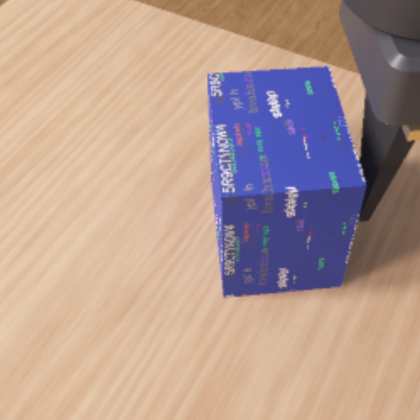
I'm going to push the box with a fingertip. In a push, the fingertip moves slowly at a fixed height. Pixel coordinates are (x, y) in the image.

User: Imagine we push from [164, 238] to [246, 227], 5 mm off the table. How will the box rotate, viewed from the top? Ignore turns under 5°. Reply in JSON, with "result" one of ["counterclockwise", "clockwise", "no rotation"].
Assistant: {"result": "no rotation"}
